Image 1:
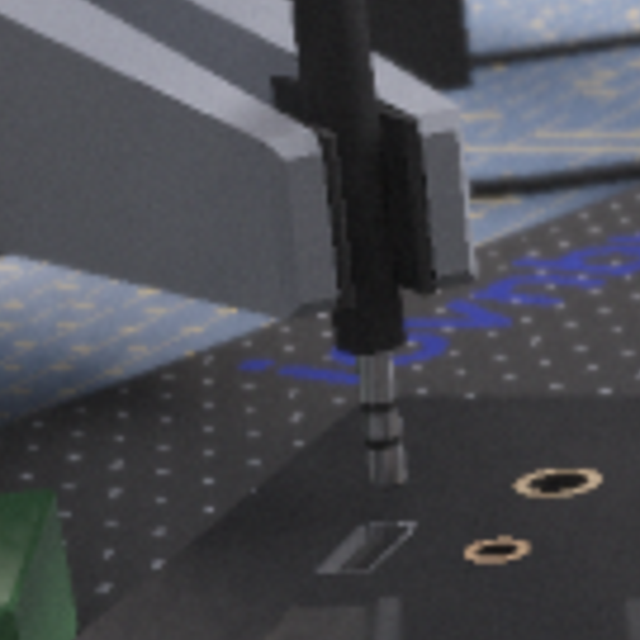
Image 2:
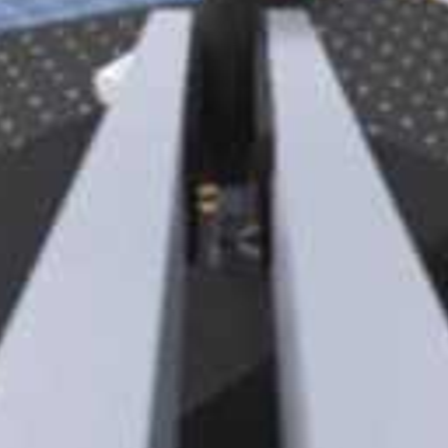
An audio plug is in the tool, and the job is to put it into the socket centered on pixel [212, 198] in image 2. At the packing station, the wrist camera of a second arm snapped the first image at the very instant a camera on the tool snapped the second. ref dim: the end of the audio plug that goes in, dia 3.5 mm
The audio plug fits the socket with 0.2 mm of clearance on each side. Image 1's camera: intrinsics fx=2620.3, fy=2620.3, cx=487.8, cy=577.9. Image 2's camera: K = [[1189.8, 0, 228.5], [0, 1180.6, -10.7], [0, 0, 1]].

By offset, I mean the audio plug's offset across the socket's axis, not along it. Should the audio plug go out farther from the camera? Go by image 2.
Yes
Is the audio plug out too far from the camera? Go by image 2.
No
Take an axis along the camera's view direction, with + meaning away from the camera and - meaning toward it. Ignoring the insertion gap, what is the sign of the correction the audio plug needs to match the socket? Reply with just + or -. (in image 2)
+
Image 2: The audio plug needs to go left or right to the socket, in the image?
Left
